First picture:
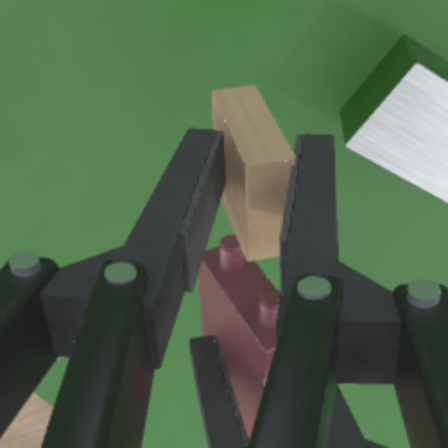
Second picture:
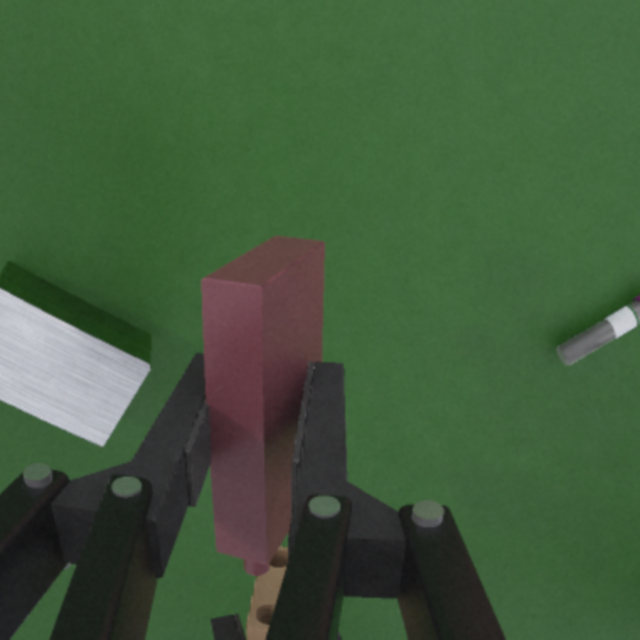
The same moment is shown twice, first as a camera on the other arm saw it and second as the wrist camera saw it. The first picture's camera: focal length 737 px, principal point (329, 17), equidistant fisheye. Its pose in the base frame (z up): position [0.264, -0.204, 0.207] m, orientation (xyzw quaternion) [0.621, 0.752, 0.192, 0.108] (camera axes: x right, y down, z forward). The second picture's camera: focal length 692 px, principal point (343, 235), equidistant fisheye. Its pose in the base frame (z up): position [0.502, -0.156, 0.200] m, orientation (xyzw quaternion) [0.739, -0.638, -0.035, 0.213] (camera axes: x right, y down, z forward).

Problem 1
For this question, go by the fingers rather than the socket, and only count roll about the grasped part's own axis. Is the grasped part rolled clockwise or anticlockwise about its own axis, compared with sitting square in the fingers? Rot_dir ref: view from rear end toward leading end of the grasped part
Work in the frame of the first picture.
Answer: clockwise
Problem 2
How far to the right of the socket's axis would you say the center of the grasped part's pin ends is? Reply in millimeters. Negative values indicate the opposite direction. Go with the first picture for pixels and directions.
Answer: 0
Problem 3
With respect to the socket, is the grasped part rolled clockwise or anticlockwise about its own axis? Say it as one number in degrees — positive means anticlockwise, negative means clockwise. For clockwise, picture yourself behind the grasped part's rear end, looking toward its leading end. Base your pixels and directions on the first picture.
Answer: -14
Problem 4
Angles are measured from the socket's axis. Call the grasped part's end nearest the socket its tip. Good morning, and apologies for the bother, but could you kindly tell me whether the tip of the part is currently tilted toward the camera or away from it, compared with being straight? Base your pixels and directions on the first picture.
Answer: Toward
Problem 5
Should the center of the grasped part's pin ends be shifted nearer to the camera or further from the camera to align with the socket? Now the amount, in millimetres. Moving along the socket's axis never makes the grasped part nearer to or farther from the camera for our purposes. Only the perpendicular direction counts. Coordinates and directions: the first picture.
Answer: 0 mm
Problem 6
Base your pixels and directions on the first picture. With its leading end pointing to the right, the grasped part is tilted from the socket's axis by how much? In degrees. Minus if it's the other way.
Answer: 1
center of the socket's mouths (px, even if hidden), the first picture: (250, 216)
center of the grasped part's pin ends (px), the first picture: (251, 269)
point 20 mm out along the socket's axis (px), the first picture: (251, 281)
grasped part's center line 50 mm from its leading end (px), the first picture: (249, 378)
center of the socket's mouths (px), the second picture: (273, 585)
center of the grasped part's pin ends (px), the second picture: (272, 545)
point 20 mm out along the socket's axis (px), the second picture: (271, 532)
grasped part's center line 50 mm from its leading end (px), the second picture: (269, 354)
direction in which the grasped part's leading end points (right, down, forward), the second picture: [-0.03, 0.97, 0.25]
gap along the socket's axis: 16 mm
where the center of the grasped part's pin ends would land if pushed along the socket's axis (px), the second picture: (273, 586)
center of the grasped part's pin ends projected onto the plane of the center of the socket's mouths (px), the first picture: (250, 216)
